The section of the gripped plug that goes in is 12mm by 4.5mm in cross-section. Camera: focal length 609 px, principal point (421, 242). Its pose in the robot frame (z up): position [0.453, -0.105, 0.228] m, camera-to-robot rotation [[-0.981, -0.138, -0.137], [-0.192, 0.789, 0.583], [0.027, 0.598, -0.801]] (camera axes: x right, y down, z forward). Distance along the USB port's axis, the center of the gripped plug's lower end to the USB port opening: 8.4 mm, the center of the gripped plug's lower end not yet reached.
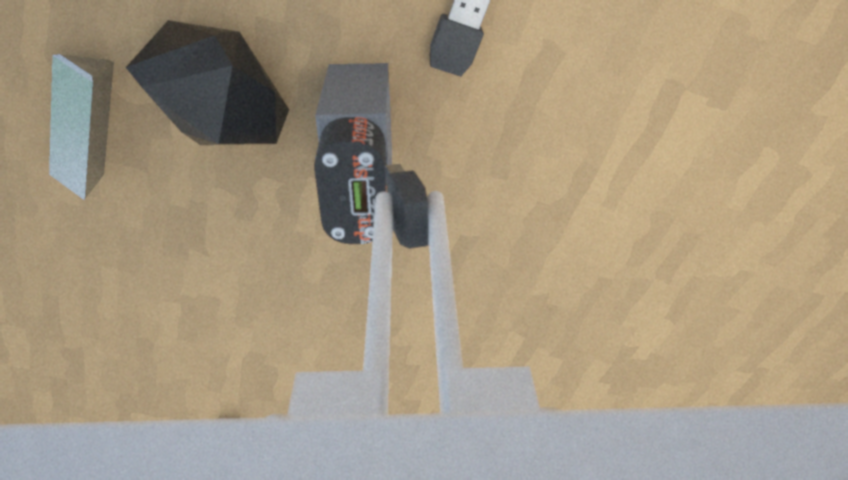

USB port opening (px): (359, 197)
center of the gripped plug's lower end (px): (393, 183)
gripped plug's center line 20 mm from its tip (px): (408, 209)
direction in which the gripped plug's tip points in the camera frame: [-0.24, -0.44, 0.87]
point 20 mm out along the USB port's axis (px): (356, 234)
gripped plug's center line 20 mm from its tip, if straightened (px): (393, 221)
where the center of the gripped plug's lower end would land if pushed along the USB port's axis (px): (394, 168)

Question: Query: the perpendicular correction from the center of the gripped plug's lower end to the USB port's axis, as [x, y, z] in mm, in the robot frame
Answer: [9.0, 12.0, 0.0]

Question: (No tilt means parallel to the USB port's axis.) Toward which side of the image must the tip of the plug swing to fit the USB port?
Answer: Right

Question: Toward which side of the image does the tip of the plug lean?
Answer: Left

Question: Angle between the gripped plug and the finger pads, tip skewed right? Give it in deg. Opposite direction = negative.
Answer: -12

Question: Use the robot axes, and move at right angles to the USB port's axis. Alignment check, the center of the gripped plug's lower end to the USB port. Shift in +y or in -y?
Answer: +y

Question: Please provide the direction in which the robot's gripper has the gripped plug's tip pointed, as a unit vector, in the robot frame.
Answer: [0.18, 0.20, -0.96]

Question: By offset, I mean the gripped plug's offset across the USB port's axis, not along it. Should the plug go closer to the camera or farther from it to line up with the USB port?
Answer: Farther

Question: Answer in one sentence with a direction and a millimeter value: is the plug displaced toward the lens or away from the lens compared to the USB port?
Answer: It is displaced 11.1 mm toward the lens.

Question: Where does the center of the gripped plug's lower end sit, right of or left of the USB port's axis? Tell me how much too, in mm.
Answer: 10.1 mm right

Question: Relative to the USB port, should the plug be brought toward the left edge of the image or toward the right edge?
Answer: It should be brought toward the left edge.

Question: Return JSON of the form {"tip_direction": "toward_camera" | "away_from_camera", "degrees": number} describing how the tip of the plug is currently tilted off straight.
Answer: {"tip_direction": "away_from_camera", "degrees": 11}

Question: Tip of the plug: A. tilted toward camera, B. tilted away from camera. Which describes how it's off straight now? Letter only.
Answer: B

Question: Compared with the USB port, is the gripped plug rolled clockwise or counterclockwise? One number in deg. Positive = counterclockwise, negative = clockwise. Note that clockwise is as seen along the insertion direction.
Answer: 0

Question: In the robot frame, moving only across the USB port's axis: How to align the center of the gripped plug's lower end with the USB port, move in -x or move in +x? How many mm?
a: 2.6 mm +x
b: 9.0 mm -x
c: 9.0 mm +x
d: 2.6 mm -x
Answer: c
